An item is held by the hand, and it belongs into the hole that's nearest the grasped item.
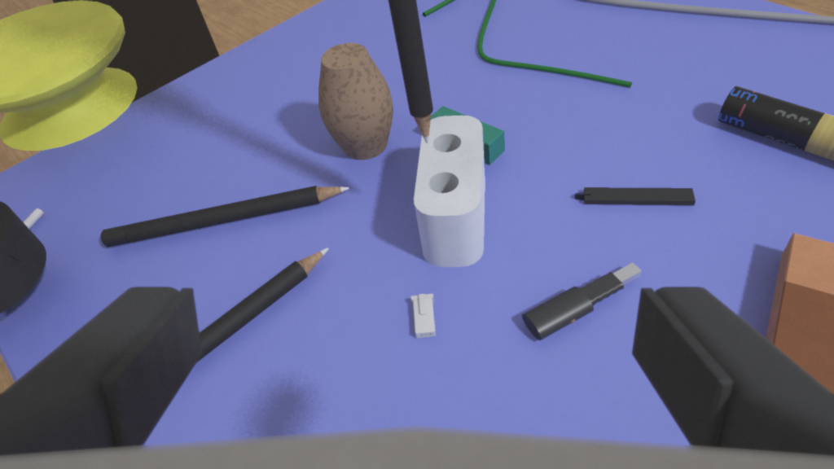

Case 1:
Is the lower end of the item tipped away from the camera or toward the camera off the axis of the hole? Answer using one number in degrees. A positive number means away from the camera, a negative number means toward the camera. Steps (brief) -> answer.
Lower end at (427, 142)
50 mm back along its center line: (409, 43)
If it were straight, that would be at (413, 44)
The difference has a component of 2.0 px away from the camera
At about 1.35 px/mm, that's 2.0 / 1.35 = 1.5 mm
Its tail end leans asin(1.5 / 50) = 2° that way, so its lower end points toward the camera
Answer: -2
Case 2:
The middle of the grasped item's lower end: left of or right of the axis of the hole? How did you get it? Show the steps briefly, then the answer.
Lower end at (427, 142), hole at (443, 182)
Gap along the axis ≈ 22.0 mm
Pushed straight in, it lands at (431, 177)
Its miss has a component of 11.1 px left
Scale that way ≈ 2.08 px/mm
Offset = 11.1 / 2.08 = 5.3 mm
Answer: left
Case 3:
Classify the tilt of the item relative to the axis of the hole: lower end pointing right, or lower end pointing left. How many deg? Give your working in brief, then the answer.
Lower end at (427, 142)
50 mm back along its center line: (409, 43)
If it were straight, that would be at (413, 44)
The difference has a component of 3.6 px left
At about 2.54 px/mm, that's 3.6 / 2.54 = 1.4 mm
Its tail end leans asin(1.4 / 50) = 2° that way, so its lower end points right
Answer: right, 2°
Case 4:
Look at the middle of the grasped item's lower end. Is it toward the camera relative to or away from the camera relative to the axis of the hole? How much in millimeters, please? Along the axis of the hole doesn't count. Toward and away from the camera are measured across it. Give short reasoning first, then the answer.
Lower end at (427, 142), hole at (443, 182)
Gap along the axis ≈ 22.0 mm
Pushed straight in, it lands at (431, 177)
Its miss has a component of 6.1 px away from the camera
Scale that way ≈ 1.43 px/mm
Offset = 6.1 / 1.43 = 4.3 mm
Answer: away, 4.3 mm
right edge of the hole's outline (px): (458, 180)
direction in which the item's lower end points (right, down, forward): [0.15, 0.68, 0.72]
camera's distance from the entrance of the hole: 28.6 cm
